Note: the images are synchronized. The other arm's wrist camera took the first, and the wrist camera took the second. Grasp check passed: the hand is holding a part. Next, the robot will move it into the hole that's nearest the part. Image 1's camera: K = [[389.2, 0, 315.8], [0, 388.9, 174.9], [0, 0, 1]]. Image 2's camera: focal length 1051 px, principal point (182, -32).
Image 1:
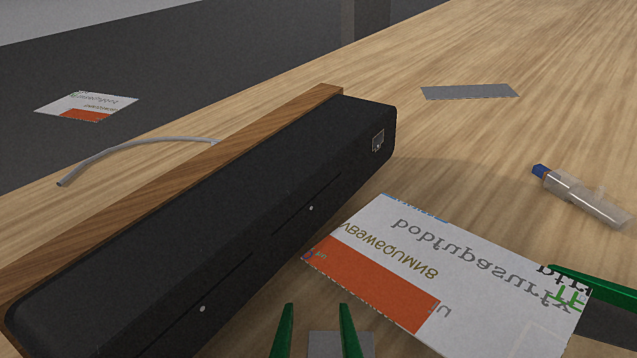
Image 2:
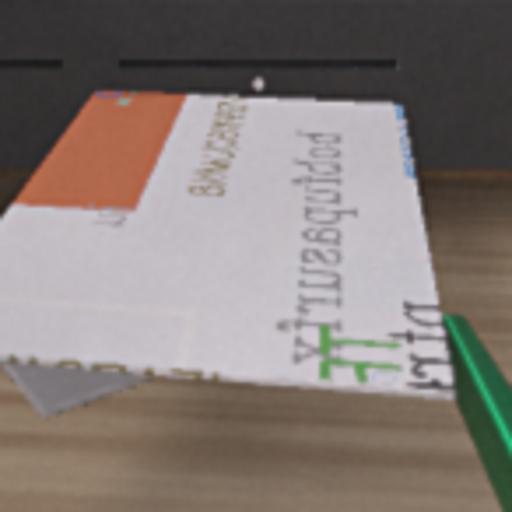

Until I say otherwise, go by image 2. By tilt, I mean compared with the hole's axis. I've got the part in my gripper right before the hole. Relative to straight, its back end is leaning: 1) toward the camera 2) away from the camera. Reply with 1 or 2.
1

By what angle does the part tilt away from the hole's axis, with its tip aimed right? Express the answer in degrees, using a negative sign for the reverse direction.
8

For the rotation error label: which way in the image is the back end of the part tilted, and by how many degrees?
Left, 8°

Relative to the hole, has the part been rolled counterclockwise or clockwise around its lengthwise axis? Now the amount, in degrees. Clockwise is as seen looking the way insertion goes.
0°
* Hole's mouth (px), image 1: (310, 201)
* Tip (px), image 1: (345, 222)
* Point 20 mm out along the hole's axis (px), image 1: (347, 216)
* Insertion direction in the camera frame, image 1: [-0.82, -0.29, 0.50]
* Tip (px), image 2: (245, 99)
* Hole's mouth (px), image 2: (258, 64)
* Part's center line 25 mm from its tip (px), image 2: (232, 150)
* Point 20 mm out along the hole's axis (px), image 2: (266, 96)
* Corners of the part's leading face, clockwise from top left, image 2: (104, 90), (393, 103), (392, 108), (104, 95)
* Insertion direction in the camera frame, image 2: [0.00, -0.20, 0.98]
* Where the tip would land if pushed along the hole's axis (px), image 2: (239, 65)
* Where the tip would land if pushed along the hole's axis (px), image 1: (305, 205)

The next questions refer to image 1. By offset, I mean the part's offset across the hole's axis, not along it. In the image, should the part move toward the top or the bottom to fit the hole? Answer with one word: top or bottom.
top

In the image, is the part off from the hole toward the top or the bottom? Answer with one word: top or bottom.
bottom

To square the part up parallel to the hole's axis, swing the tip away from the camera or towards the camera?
Towards

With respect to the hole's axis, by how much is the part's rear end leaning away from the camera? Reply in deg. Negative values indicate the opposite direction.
-6
